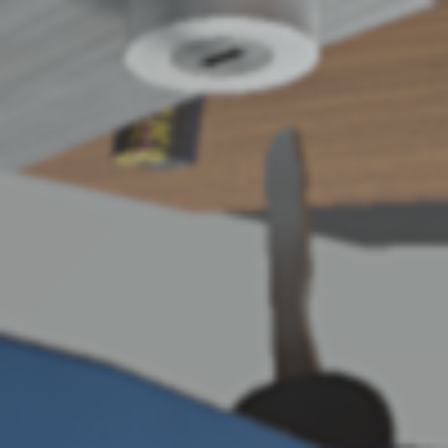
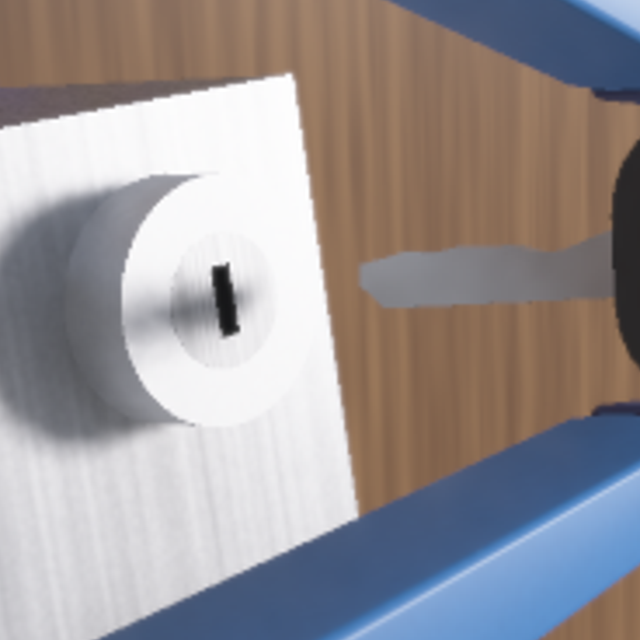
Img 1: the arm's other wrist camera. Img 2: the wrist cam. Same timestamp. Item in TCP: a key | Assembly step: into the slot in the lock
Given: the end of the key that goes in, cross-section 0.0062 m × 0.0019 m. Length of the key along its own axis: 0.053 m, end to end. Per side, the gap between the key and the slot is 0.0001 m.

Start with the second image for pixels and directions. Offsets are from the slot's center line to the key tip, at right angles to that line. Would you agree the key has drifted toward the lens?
No
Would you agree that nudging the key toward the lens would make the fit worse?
No
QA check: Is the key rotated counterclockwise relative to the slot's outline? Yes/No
No
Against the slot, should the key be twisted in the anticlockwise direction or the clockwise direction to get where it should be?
anticlockwise
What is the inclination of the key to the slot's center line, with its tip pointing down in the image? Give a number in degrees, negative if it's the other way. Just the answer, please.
3.1
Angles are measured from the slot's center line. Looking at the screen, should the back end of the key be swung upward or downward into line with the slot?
downward
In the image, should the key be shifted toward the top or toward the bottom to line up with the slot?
Toward the bottom
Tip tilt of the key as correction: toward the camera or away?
As correction, the tip should be tilted 4.0° toward the camera.
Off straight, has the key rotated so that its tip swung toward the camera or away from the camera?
Away from the camera
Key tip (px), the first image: (288, 130)
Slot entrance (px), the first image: (221, 57)
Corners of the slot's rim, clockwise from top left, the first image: (195, 63), (234, 46), (248, 51), (209, 67)
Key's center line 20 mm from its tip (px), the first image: (296, 286)
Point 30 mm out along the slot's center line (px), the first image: (226, 306)
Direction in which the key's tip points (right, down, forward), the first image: [-0.06, -0.98, 0.16]
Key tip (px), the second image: (368, 275)
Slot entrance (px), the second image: (224, 300)
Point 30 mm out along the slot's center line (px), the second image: (483, 308)
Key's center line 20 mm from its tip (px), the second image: (526, 265)
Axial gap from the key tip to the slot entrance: 6.5 mm
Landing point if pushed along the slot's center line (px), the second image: (317, 274)
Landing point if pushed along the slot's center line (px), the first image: (287, 81)
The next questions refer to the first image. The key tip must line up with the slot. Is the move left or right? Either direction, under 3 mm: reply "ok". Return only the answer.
Left
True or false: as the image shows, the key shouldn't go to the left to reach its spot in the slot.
False
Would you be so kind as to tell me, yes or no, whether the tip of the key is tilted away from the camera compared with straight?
Yes
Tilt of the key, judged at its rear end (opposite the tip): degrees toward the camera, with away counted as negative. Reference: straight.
5.1°
